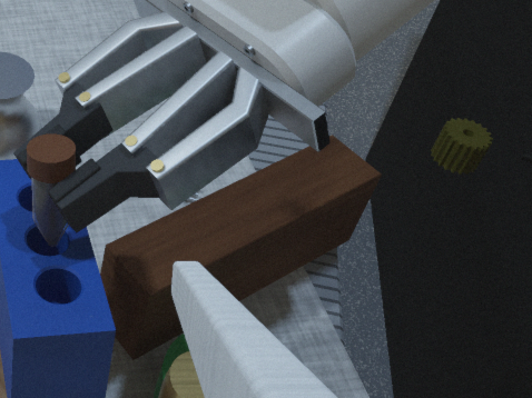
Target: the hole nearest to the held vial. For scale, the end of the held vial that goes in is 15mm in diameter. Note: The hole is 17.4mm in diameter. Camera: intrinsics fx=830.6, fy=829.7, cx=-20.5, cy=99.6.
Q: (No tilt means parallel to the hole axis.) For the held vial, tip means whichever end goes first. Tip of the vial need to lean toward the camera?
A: No

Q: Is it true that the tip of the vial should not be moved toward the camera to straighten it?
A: Yes

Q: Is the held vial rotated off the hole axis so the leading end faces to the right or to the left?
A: Right

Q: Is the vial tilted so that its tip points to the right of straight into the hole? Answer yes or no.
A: yes

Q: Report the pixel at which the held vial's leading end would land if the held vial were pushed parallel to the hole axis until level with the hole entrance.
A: [52, 243]

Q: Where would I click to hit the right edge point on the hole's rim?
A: [69, 240]

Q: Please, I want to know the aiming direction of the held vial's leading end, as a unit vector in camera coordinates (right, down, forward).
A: [0.06, 0.84, 0.54]

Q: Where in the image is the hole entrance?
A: [48, 238]

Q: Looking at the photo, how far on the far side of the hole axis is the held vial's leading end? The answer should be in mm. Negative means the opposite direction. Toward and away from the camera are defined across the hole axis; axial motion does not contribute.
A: -2.9

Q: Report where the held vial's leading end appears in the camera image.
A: [52, 243]
